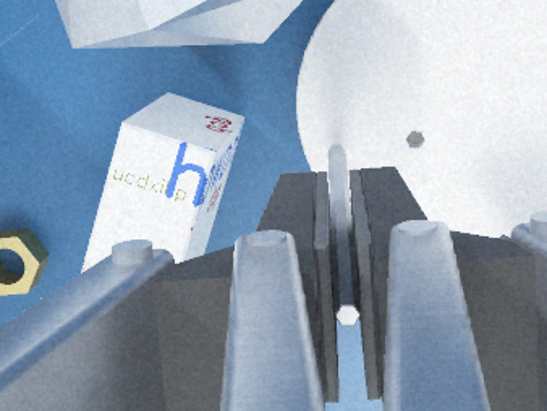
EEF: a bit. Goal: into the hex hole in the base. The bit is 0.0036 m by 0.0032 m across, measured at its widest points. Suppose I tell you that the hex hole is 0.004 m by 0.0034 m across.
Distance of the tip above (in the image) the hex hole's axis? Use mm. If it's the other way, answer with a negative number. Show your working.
Tip at (336, 151), hex hole at (415, 139)
Gap along the axis ≈ 1.5 mm
Pushed straight in, it lands at (337, 150)
Its miss has a component of 10.6 px down in the image
Scale that way ≈ 4.75 px/mm
Offset = 10.6 / 4.75 = 2.2 mm
So: -2.2

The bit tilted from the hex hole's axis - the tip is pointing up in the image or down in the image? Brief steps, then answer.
Tip at (336, 151)
50 mm back along its center line: (343, 259)
If it were straight, that would be at (320, 222)
The difference has a component of 38.0 px down in the image
At about 6.3 px/mm, that's 38.0 / 6.3 = 6.0 mm
Its tail end leans asin(6.0 / 50) = 7° that way, so its tip points up in the image
So: up

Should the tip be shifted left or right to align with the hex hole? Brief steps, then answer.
Tip at (336, 151), hex hole at (415, 139)
Gap along the axis ≈ 1.5 mm
Pushed straight in, it lands at (337, 150)
Its miss has a component of 78.3 px left
Scale that way ≈ 4.86 px/mm
Offset = 78.3 / 4.86 = 16.1 mm
So: right

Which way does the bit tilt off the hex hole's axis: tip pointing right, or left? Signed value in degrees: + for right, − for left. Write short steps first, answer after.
Tip at (336, 151)
50 mm back along its center line: (343, 259)
If it were straight, that would be at (320, 222)
The difference has a component of 23.3 px right
At about 6.57 px/mm, that's 23.3 / 6.57 = 3.5 mm
Its tail end leans asin(3.5 / 50) = 4° that way, so its tip points left
So: -4

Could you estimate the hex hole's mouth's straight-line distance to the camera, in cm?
18.8 cm
